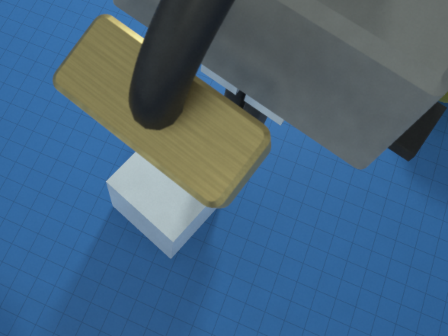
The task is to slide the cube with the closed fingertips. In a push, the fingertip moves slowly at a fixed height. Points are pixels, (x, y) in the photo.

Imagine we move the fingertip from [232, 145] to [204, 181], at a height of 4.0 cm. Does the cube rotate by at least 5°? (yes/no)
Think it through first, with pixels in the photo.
In the photo, it goes mostly down.
The center of mass is at [168, 192]. Projected to the push's height, it's at [169, 183].
The push's line passes right of the center of mass.
Pushing down, right of the center of mass, turns it clockwise.
Answer: yes
